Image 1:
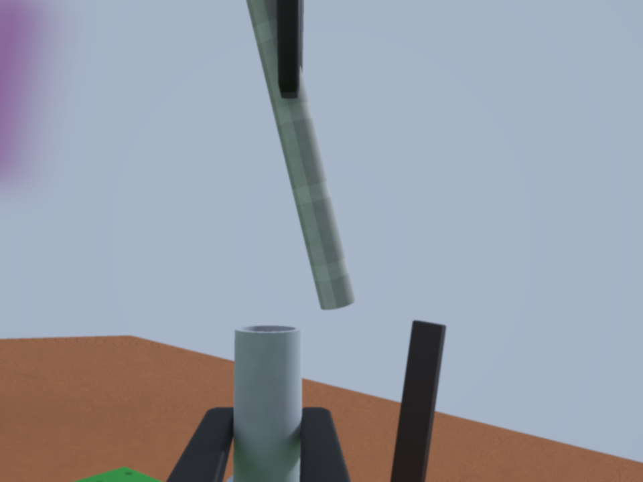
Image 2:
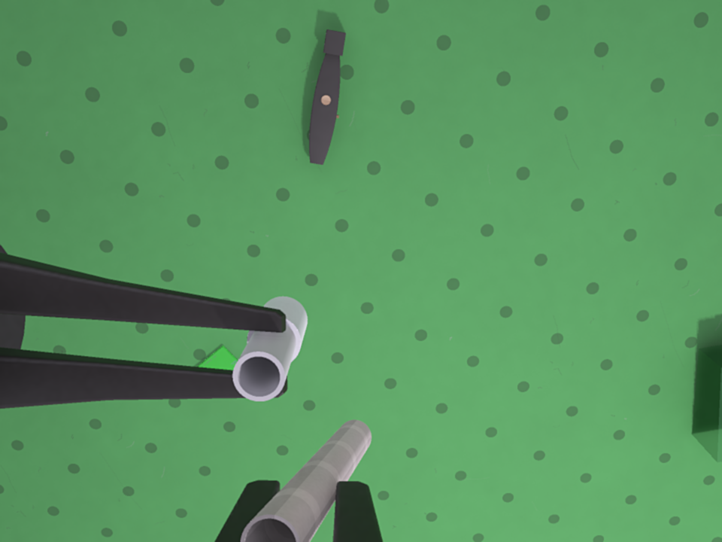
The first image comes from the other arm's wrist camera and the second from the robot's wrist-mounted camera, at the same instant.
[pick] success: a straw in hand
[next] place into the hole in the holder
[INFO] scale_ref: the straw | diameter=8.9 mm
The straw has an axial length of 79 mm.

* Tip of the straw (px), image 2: (354, 436)
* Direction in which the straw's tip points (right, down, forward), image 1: [0.23, 0.97, 0.12]

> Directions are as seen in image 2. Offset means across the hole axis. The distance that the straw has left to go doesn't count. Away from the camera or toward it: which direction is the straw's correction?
Toward the camera.

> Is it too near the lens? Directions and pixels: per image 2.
No
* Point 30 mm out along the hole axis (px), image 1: (270, 183)
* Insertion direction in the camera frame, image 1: [-0.01, 1.00, -0.04]
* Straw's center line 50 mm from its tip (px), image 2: (313, 489)
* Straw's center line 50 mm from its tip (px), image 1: (290, 105)

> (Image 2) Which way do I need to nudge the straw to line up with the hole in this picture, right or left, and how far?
Left, 27.7 mm

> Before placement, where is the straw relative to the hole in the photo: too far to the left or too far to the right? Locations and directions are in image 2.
It's too far to the right.
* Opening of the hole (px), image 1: (268, 328)
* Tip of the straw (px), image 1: (338, 304)

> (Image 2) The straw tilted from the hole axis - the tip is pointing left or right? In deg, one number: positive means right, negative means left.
11

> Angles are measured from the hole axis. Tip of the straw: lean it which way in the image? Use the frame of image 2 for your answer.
Left

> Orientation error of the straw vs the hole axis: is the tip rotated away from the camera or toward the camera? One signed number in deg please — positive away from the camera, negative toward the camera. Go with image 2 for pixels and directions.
12

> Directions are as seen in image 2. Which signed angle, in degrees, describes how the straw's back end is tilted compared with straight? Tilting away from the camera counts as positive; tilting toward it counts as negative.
-12°
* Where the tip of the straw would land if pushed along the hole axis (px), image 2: (354, 431)
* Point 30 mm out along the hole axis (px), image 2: (238, 424)
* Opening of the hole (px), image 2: (258, 376)
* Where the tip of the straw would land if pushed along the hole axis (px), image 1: (337, 317)

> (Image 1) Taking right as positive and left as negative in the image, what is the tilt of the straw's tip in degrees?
14°

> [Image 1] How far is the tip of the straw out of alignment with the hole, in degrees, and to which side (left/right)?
14 degrees, right
